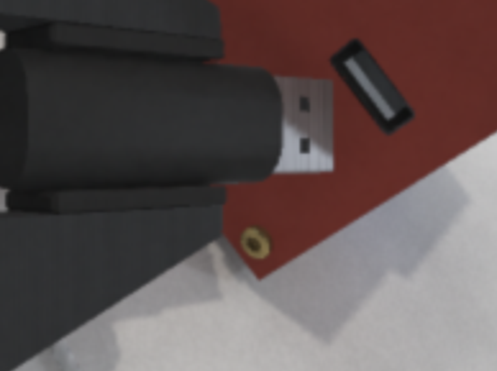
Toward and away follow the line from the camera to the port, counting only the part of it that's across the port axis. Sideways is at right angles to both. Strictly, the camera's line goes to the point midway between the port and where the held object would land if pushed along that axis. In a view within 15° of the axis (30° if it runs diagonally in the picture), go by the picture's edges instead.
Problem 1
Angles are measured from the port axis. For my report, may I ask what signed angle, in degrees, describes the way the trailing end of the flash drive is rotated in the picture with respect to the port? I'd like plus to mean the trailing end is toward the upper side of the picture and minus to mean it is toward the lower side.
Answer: +24.8°
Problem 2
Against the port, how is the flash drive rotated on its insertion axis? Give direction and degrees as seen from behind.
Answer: Clockwise 27.8°
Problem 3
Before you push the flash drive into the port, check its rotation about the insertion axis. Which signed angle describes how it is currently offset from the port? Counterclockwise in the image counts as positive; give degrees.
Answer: -27.8°
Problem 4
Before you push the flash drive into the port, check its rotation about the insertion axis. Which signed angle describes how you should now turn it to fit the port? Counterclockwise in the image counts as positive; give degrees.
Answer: +27.8°
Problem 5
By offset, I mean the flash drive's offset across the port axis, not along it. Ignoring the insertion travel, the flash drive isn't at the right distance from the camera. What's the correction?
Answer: Bring it closer to the camera.
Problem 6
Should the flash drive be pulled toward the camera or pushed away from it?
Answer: pulled
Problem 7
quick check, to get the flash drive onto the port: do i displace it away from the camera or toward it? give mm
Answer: toward the camera, 6.2 mm
